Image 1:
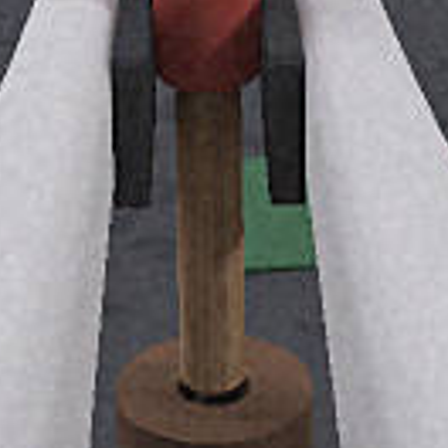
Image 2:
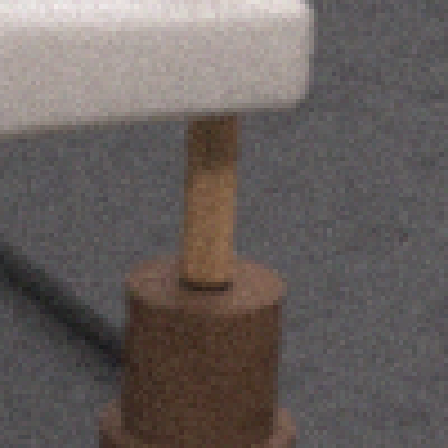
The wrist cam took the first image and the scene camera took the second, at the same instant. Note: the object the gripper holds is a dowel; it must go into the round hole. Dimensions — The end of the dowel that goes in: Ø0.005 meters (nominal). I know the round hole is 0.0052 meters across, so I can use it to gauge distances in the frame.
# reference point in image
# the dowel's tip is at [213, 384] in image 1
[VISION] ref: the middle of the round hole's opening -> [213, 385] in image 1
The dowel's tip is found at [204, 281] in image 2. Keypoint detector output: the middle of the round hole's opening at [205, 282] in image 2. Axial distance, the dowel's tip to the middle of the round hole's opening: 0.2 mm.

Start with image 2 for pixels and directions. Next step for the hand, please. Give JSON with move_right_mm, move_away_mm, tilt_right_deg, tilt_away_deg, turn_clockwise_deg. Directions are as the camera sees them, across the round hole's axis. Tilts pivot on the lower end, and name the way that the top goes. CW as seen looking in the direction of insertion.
{"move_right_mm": 0.1, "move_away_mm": 0.0, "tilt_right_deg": 0, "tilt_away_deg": 0, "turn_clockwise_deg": 0}

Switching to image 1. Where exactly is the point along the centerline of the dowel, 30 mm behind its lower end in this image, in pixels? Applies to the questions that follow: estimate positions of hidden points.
[206, 11]

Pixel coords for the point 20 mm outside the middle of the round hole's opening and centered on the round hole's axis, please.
[209, 140]

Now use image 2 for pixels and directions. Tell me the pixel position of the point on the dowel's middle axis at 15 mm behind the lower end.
[213, 135]

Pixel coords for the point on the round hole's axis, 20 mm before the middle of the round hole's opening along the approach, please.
[216, 86]

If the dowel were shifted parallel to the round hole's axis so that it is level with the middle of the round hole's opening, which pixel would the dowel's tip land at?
[204, 282]

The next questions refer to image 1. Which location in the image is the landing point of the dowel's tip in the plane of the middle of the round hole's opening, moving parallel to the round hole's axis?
[213, 386]
